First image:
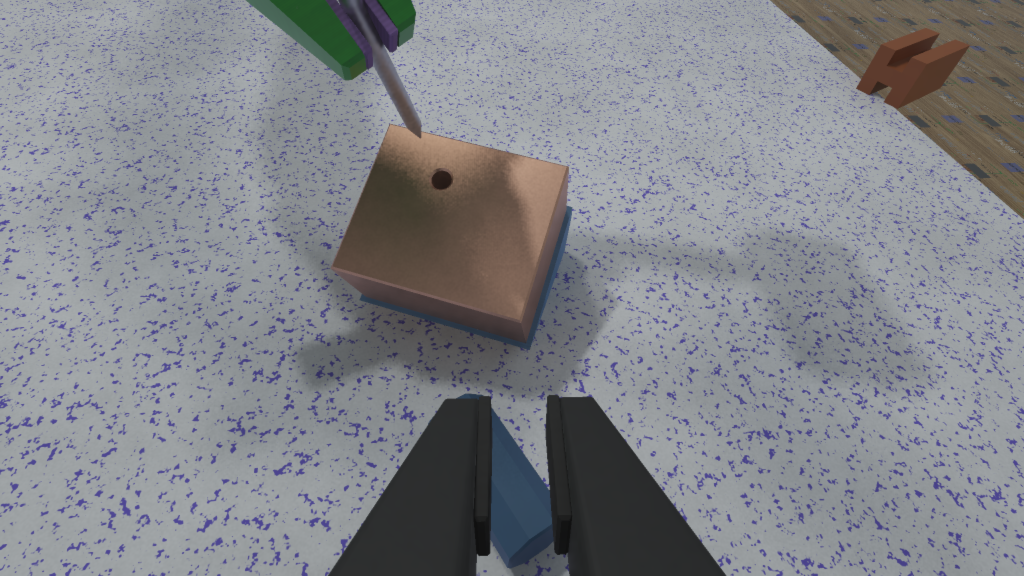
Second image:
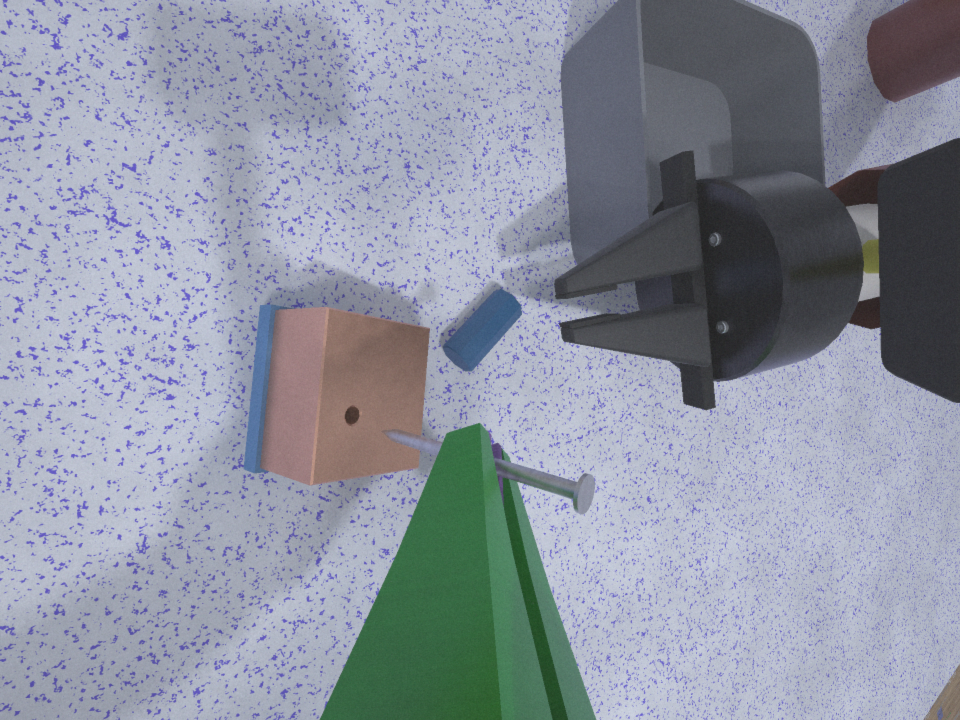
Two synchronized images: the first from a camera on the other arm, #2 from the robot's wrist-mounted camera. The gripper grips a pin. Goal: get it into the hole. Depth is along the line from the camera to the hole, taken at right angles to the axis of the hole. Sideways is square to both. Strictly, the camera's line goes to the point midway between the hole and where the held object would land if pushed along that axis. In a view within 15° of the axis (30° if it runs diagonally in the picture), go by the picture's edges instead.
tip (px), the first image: (420, 137)
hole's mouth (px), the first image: (441, 179)
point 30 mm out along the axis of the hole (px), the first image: (416, 119)
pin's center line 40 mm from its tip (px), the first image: (359, 17)
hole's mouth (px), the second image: (353, 415)
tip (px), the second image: (382, 431)
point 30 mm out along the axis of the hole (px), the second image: (417, 426)
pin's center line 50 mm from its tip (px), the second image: (518, 473)
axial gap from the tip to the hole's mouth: 1.7 cm
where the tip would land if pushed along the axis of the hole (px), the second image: (347, 424)
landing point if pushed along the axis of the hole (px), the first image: (434, 169)

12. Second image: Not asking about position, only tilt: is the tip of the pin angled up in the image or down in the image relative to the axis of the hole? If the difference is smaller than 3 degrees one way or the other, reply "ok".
up

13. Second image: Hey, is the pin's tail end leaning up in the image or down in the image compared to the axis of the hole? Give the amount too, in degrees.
down, 4 degrees

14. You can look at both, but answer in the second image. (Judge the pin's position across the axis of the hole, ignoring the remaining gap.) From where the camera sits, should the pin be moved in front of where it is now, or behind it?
behind

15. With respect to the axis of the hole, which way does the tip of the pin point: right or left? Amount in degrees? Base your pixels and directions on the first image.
right, 3 degrees

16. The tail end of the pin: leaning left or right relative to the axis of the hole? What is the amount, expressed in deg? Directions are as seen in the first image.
left, 3 degrees

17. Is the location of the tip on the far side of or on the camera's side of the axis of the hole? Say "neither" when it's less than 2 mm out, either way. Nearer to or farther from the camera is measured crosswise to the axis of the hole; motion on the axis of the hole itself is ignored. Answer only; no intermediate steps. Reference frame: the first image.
far side

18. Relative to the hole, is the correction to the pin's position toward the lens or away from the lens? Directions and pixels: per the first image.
Toward the lens
